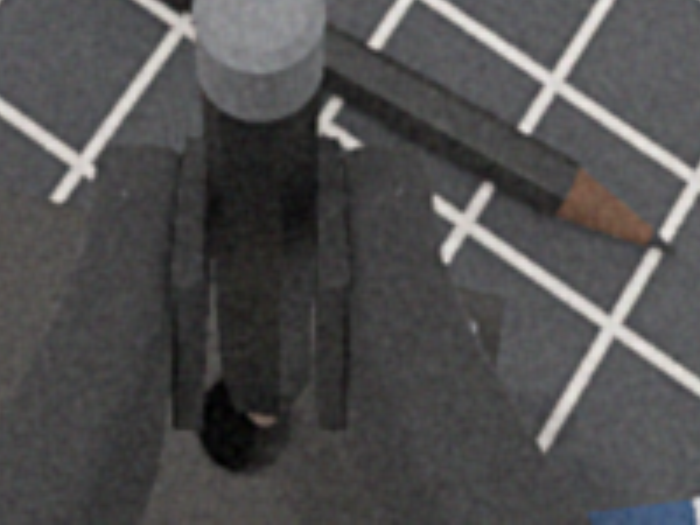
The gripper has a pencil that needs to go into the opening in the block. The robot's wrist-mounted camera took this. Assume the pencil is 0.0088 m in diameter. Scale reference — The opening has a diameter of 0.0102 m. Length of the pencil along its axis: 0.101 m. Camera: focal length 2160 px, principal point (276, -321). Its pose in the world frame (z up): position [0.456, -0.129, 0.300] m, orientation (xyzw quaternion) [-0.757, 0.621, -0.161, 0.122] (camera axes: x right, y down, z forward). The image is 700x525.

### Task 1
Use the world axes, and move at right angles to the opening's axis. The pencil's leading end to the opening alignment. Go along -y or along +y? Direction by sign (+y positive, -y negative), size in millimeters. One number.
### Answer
2.0
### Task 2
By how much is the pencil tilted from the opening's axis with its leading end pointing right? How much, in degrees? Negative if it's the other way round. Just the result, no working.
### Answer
10.6
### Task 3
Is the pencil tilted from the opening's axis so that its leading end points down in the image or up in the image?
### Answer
Down
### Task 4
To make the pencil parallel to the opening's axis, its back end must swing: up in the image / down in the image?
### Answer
Down
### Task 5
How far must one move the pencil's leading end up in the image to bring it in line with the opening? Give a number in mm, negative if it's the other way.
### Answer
0.1
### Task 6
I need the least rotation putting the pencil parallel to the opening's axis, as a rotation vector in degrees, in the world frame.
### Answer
[13, -10, -1]
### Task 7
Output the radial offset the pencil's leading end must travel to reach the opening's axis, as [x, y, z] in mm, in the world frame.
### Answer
[-0.3, 2.0, 0.2]
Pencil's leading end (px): (265, 423)
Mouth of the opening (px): (245, 422)
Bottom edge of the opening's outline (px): (245, 474)
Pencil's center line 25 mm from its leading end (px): (264, 350)
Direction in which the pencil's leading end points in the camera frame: [0.00, 0.56, 0.83]
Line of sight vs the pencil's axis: 15.1 degrees
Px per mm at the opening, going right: 9.4
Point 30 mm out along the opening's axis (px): (302, 406)
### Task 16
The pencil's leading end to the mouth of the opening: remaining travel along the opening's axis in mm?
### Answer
Can't tell exactly when looking along the axis: roughly 0 to 22 mm. A look from the side would settle it.
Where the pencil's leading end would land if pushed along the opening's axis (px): (265, 423)
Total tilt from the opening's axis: 16.4 degrees
